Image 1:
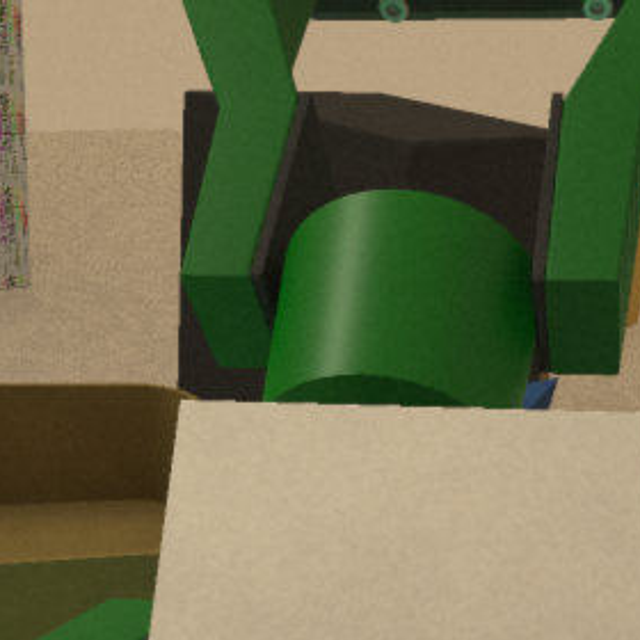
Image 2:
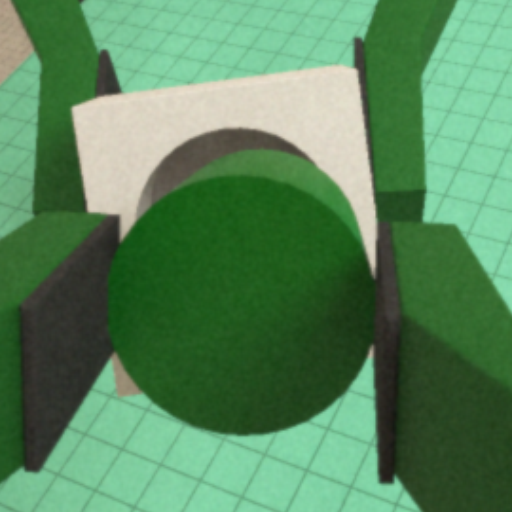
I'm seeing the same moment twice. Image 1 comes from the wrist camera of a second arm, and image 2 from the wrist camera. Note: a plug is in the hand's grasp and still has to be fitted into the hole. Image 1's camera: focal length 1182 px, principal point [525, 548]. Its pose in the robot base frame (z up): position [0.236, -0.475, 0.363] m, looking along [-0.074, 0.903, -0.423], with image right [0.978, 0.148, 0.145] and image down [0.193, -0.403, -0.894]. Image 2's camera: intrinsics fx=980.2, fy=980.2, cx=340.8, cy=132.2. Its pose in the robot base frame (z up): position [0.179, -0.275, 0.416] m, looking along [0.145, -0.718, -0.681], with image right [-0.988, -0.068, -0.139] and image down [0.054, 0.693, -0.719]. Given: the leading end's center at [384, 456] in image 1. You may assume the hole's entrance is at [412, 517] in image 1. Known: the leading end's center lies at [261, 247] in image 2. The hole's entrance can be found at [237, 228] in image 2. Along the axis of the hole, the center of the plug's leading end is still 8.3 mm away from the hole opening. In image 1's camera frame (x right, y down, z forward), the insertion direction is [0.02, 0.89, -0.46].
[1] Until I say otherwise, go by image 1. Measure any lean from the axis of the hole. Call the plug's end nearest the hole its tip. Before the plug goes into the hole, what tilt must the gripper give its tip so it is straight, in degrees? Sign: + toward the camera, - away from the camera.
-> -3°
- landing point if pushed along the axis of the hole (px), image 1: [381, 523]
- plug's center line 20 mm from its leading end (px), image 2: [245, 296]

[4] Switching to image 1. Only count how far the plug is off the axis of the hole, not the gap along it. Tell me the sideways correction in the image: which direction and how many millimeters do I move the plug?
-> Right, 3.2 mm

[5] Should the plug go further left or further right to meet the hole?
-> right
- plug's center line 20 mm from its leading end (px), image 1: [409, 316]

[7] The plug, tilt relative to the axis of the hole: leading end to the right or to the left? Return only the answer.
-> left

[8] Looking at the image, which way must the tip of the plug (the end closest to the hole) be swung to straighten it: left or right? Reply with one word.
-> right
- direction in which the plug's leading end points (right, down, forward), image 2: [0.01, -0.17, 0.99]

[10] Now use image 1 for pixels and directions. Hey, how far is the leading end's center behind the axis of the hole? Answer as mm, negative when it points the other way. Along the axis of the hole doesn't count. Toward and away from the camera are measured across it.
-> 1.5

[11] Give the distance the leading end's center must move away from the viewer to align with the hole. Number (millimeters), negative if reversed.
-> -1.5
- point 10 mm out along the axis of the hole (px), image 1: [414, 435]
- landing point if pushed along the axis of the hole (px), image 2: [261, 234]

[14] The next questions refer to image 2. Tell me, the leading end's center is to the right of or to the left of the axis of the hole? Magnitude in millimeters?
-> right, 3.4 mm
